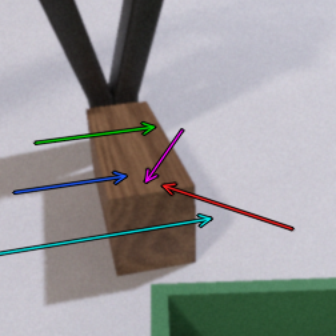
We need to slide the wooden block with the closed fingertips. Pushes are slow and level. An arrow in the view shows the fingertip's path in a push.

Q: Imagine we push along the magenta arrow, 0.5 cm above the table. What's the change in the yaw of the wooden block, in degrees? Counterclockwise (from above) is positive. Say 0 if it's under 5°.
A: 27
